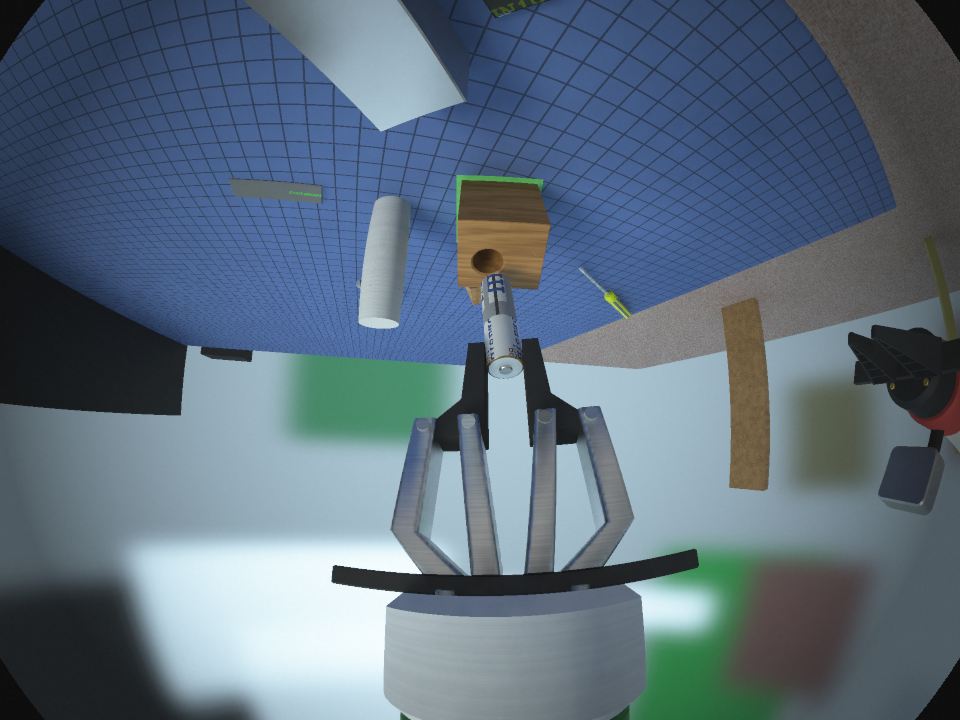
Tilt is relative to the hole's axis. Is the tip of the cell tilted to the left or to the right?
The tip is tilted to the left.
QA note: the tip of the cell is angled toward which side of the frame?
Left
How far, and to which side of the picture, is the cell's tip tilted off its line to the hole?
2.6° to the left
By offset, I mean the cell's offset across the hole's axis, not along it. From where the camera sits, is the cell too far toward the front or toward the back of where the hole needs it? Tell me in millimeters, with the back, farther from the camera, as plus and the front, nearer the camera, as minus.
+6.5 mm
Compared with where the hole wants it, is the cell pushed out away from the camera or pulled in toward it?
Pushed out
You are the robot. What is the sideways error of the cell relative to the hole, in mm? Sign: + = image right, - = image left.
+3.2 mm
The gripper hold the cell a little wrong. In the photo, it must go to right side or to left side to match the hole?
Left side
